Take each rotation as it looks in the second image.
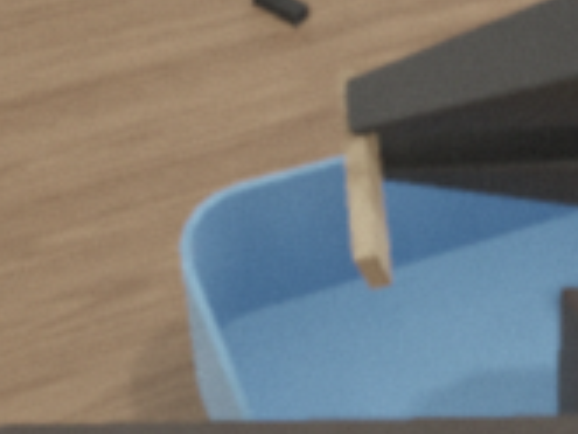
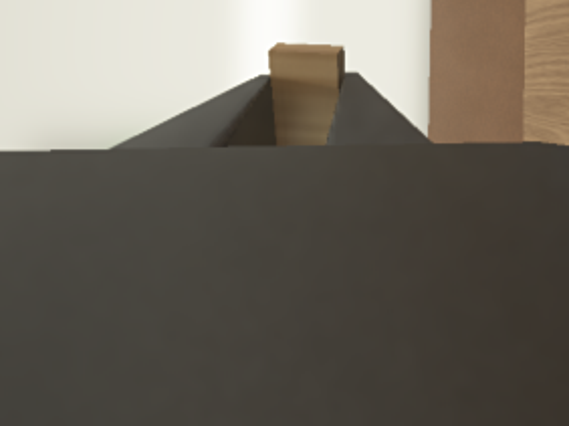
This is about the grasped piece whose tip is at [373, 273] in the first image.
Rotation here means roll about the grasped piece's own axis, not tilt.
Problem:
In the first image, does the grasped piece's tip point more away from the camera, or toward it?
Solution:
toward
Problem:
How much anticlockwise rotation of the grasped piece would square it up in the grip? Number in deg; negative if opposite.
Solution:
12
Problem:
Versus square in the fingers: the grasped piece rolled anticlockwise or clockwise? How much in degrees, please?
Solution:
12 deg clockwise
